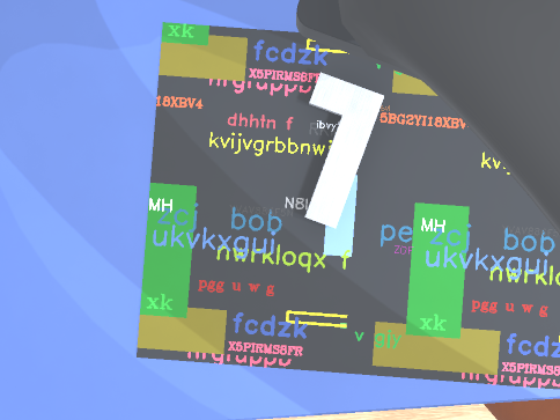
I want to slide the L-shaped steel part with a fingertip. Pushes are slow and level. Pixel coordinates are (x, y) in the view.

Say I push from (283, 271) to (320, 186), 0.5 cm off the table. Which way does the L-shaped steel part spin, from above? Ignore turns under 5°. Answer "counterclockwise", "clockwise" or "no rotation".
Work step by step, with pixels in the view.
In the view, it goes mostly up.
The center of mass is at (341, 144).
The push's line passes through the center of mass.
Pushing up, through the center of mass, slides it with almost no turn.
Answer: no rotation
